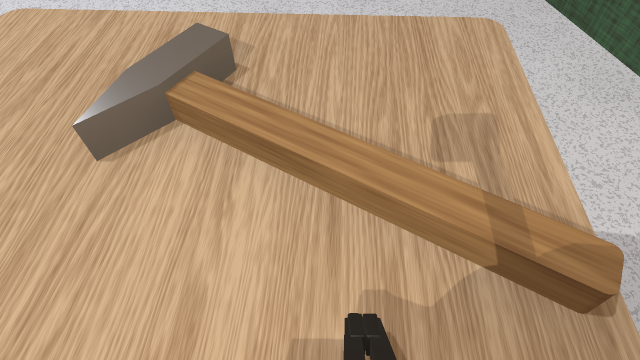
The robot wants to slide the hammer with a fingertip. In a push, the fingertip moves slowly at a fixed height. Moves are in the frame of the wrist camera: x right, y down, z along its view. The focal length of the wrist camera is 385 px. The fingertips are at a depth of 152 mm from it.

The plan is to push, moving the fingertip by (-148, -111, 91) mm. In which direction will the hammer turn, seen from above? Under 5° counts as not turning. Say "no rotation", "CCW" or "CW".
CW

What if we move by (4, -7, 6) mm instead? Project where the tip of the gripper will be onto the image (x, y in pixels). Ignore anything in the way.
(371, 300)

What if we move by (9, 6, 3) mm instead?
(384, 333)

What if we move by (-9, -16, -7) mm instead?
(340, 287)
